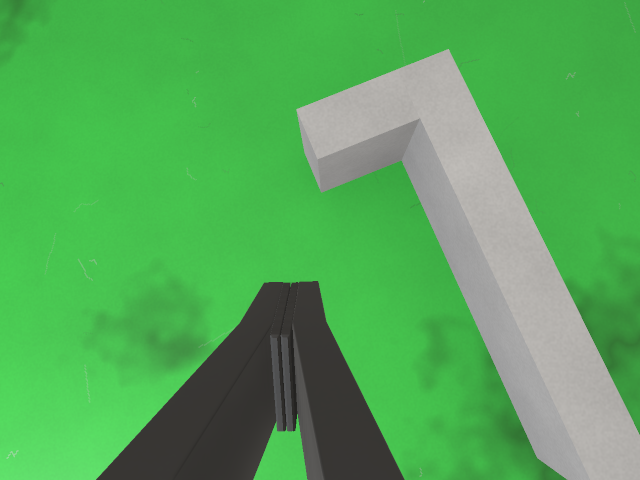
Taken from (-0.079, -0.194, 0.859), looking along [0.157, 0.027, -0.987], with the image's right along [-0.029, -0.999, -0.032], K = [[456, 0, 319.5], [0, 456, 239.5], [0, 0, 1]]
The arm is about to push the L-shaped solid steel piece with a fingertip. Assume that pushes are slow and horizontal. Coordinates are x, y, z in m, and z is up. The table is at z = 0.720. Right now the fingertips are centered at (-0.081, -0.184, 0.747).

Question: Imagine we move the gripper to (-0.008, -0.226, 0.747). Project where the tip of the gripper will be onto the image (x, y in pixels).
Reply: (444, 37)

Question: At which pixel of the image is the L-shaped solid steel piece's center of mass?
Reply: (465, 238)

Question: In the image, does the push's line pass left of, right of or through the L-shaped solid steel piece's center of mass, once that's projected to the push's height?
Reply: Left of it

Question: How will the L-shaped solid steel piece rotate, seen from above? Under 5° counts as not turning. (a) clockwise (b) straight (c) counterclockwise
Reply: a

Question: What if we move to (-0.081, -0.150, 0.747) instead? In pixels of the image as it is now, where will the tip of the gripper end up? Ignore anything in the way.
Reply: (152, 326)

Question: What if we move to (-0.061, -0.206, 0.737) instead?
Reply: (377, 241)

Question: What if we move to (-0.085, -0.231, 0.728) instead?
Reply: (467, 331)

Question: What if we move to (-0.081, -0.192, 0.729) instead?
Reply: (327, 320)

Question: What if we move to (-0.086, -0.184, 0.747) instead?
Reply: (293, 342)
